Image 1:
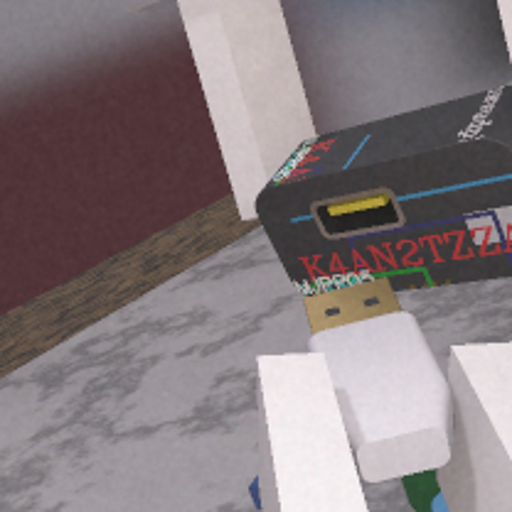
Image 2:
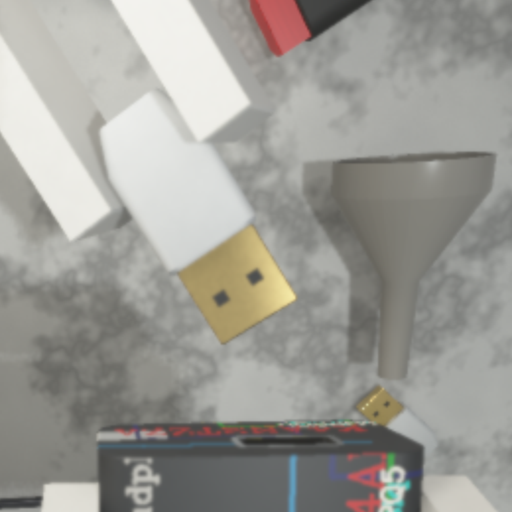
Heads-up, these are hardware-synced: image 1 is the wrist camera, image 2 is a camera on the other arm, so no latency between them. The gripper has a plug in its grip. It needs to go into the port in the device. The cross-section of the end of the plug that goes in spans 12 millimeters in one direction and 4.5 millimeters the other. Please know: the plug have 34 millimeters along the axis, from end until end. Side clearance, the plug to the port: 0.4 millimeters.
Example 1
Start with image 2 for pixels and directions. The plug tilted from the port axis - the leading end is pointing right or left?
Right
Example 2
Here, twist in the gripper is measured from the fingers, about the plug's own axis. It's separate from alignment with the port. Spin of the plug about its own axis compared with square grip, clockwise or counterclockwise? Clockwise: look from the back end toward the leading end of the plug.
Counterclockwise
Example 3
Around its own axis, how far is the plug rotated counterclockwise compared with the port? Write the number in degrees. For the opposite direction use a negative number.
-11.9
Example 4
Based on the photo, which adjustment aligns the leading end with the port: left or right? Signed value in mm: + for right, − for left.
+4.0
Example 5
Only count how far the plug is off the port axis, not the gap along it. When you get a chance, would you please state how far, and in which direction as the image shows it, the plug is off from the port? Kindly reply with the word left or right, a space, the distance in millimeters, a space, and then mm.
left 4.0 mm
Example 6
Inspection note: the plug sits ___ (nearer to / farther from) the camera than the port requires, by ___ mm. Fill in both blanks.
Farther from, 4.0 mm
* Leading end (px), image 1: [347, 300]
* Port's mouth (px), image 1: [356, 214]
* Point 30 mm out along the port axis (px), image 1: [275, 335]
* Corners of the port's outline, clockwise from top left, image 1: [314, 207], [387, 191], [400, 221], [327, 235]
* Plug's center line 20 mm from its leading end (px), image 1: [377, 381]
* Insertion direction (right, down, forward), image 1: [0.45, -0.58, 0.68]
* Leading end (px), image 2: [259, 321]
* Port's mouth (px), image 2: [286, 441]
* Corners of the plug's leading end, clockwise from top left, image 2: [222, 342], [296, 296], [298, 299], [222, 346]
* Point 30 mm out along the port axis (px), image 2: [292, 216]
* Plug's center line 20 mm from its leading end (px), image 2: [183, 199]
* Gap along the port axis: 16.3 mm
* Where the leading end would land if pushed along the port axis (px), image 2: [257, 434]
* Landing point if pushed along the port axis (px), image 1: [385, 237]
